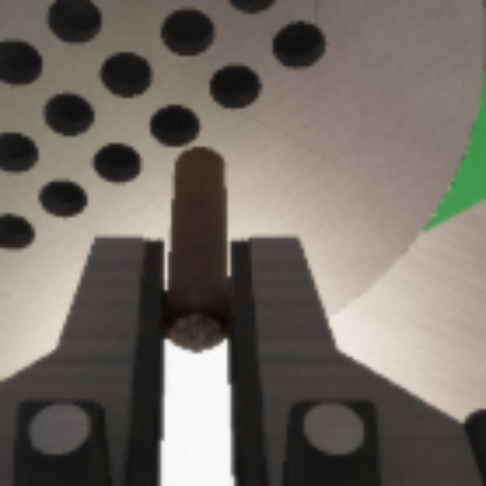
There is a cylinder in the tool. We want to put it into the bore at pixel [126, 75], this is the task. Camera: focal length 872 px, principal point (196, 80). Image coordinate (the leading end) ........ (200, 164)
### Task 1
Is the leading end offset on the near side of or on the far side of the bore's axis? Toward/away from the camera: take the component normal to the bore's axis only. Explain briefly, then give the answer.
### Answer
Leading end at (200, 164), bore at (126, 75)
Gap along the axis ≈ 11.5 mm
Pushed straight in, it lands at (199, 116)
Its miss has a component of 36.9 px to the far side
Scale that way ≈ 6.07 px/mm
Offset = 36.9 / 6.07 = 6.1 mm
So: Far side
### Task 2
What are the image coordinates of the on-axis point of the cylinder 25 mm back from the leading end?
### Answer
(197, 304)
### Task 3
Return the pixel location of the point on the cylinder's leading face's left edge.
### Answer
(179, 163)
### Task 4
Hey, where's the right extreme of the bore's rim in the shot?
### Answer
(152, 76)
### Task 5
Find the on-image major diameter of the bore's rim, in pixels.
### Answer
53 px
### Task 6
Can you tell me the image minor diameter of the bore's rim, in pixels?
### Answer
45 px
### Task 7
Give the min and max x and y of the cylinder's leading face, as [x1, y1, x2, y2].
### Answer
[179, 148, 220, 181]
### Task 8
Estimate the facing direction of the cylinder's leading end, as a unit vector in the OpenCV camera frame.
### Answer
[0.02, -0.51, 0.86]
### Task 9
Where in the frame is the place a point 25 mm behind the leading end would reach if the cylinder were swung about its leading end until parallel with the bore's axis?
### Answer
(201, 304)
